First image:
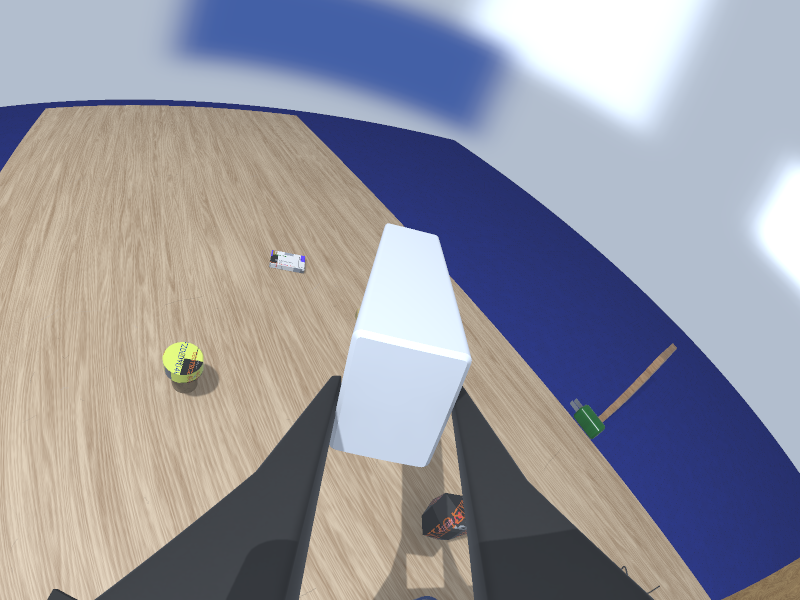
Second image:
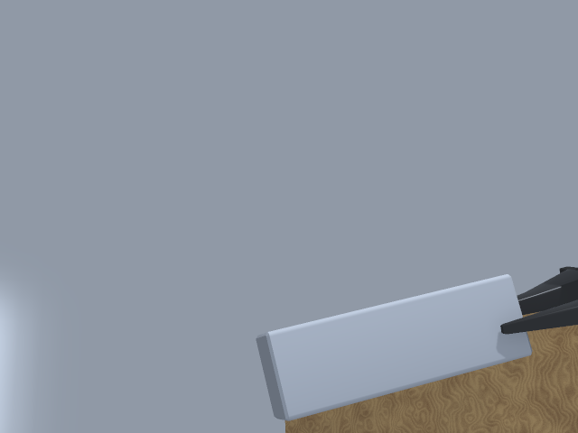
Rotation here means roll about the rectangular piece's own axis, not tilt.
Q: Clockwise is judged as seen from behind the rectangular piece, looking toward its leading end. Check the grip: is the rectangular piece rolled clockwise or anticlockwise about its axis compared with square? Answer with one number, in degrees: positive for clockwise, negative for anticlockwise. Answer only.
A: 12
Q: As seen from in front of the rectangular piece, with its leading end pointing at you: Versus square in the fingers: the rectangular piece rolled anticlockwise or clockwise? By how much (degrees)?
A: anticlockwise, 12 degrees
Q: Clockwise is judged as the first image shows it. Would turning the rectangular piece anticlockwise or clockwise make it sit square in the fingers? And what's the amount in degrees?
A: anticlockwise, 12 degrees
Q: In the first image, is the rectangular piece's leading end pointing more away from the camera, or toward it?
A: away
